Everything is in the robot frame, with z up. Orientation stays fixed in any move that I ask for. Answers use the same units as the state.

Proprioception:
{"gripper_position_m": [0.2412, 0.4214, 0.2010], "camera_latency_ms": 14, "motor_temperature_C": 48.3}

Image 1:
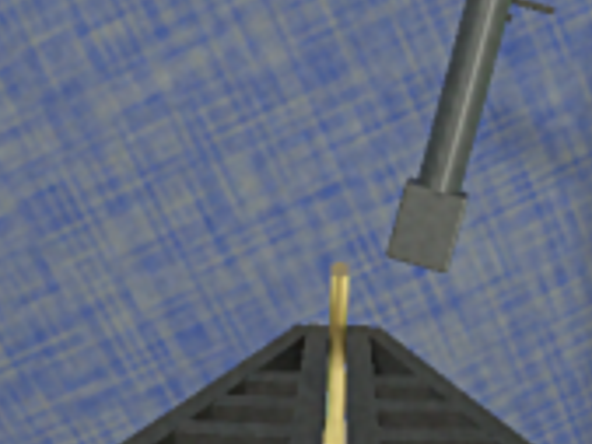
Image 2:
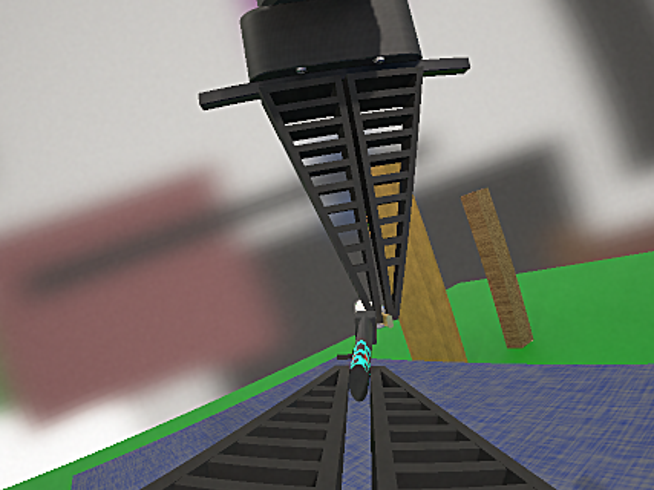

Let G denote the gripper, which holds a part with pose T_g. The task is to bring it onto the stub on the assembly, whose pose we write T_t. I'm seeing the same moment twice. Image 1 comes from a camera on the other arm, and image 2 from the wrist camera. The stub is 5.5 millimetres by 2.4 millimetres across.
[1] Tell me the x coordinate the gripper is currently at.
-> 0.2412

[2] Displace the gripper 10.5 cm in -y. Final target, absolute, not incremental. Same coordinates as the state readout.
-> [0.2412, 0.3164, 0.2010]

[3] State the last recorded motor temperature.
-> 48.3 C
